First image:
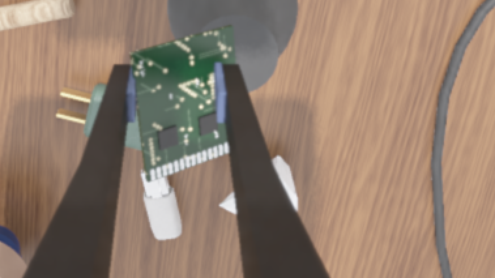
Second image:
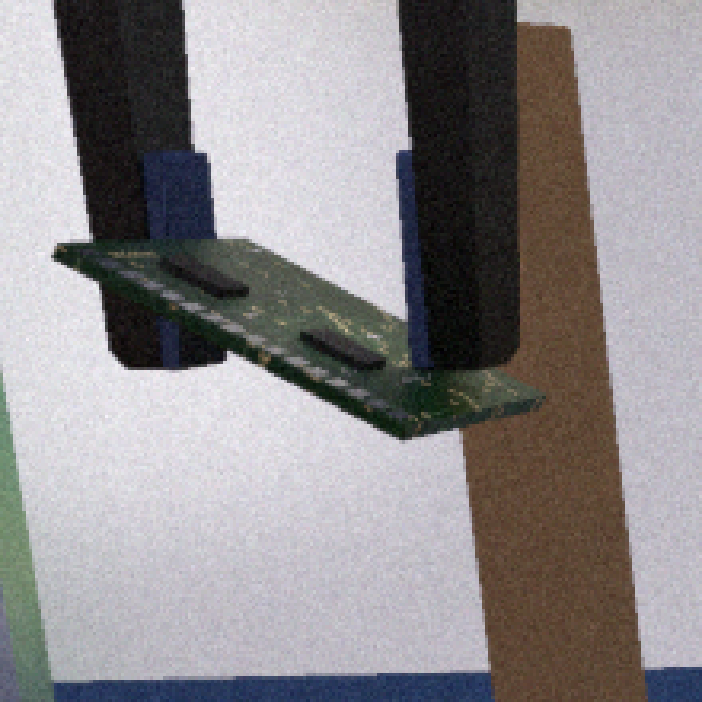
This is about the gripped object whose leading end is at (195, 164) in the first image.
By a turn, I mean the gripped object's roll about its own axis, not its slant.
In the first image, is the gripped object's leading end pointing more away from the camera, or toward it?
Away
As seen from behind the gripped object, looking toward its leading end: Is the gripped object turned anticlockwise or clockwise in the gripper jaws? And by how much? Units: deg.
Anticlockwise, 28°
